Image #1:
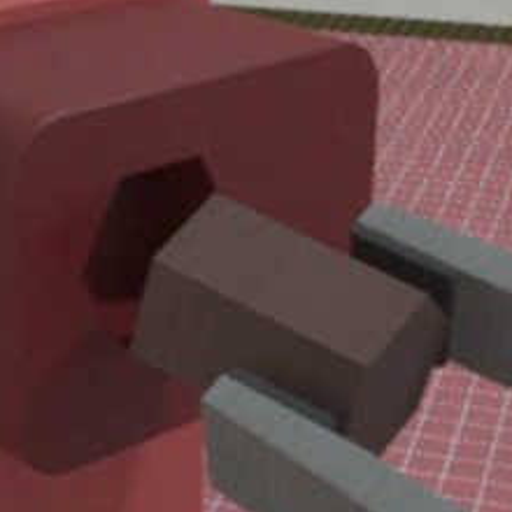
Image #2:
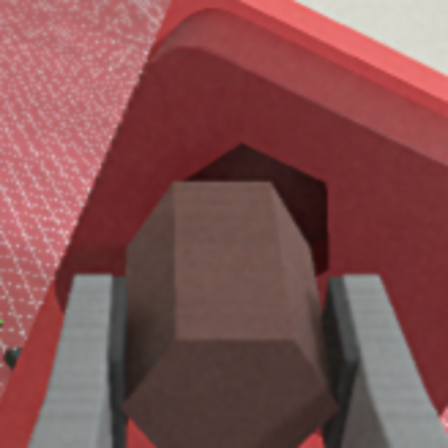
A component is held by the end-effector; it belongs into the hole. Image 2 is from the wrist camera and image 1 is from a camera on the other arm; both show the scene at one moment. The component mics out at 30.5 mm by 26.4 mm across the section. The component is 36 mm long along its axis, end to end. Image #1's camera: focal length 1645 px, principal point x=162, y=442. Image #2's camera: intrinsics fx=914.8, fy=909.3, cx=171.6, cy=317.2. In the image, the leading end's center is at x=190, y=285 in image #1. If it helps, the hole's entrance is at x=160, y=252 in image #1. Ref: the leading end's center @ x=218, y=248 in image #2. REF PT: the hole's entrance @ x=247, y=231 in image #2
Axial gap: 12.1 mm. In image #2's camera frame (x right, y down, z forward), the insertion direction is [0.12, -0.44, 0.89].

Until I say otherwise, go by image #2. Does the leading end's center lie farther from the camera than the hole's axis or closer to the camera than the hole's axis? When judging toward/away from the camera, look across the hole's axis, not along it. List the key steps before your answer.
Image #2: leading end at x=218, y=248, hole at x=247, y=231
Image #1: leading end at x=190, y=285, hole at x=160, y=252
Let g be the gap along the axis, d the offset away from image #2's camera, and s the offset to the right in image #2
s ≈ -4.6 mm
In image #2 it looks 3.3 mm out along the axis: 0.36 g + 0.93 d + 0.04 s = 3.3
In image #1 it looks 6.0 mm out along the axis: 0.72 g + 0.52 d + 0.47 s = 6.0
Solving: g = 12.0 mm, d = -0.9 mm
Answer: closer
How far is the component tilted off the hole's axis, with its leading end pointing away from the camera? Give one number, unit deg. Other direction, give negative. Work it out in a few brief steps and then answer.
If it were straight, the component would be seen about 22° from end-on
It's seen about 38° from end-on
Its tail end leans 38 - 22 = 16° farther from the camera, so its leading end points closer to the camera
Answer: -16
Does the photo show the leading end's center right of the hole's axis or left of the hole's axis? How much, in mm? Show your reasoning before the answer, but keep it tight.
Leading end at x=218, y=248, hole at x=247, y=231
Gap along the axis ≈ 12.1 mm
Pushed straight in, it lands at x=223, y=223
Its miss has a component of 25.7 px left
Scale that way ≈ 5.59 px/mm
Offset = 25.7 / 5.59 = 4.6 mm
Answer: left, 4.6 mm
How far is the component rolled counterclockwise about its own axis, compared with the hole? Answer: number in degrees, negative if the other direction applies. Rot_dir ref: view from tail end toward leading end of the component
+23
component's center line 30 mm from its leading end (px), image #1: x=358, y=371
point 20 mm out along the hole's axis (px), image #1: x=249, y=289
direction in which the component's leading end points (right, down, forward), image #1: [-0.80, -0.45, 0.40]
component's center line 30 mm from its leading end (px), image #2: x=228, y=377
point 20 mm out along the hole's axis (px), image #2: x=242, y=275
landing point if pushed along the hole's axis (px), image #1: x=138, y=262
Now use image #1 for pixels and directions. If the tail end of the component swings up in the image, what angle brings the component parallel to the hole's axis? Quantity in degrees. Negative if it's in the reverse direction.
+3
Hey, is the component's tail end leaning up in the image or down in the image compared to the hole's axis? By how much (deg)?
down, 3°
